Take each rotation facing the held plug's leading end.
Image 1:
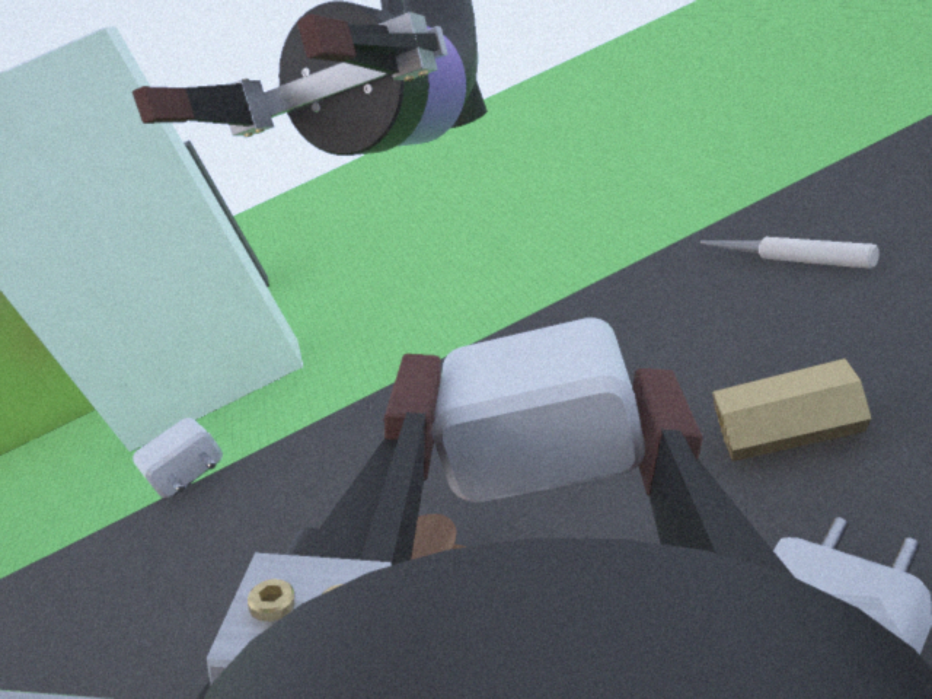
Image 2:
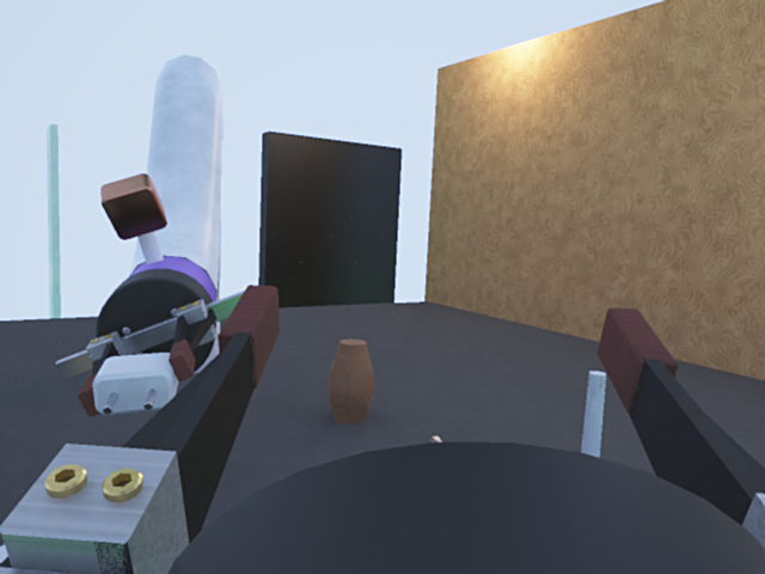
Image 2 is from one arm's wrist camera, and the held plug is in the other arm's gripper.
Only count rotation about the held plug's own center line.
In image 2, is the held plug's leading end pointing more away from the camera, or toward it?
toward

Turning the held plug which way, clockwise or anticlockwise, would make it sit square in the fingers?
anticlockwise
